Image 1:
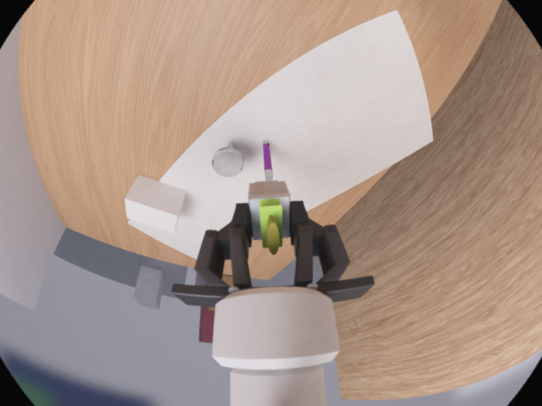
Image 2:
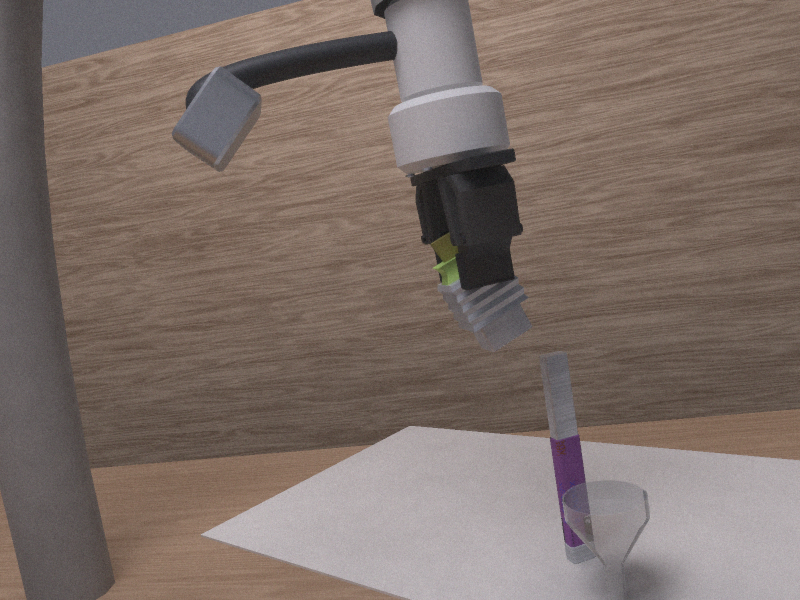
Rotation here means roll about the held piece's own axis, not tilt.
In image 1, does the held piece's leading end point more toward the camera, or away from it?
away

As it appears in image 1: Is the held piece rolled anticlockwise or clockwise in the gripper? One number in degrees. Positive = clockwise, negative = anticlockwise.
0

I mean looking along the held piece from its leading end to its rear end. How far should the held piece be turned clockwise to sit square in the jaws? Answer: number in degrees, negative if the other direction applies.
0

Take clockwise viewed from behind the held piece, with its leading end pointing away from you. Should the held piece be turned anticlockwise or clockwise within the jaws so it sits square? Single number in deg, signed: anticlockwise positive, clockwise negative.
0
